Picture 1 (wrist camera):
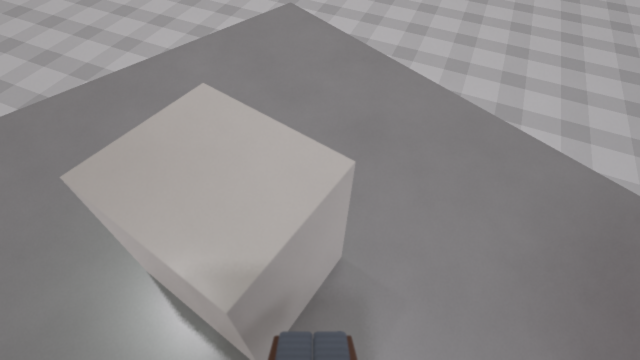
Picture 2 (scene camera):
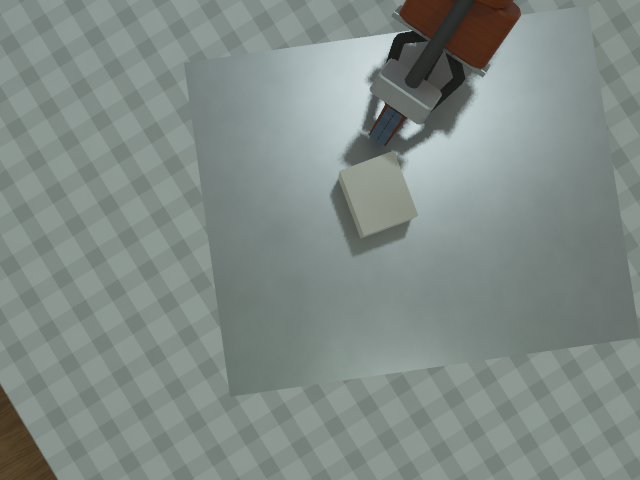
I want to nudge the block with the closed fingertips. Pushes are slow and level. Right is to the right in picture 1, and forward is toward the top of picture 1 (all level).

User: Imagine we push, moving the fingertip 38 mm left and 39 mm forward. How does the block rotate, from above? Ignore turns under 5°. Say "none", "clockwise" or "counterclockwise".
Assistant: clockwise
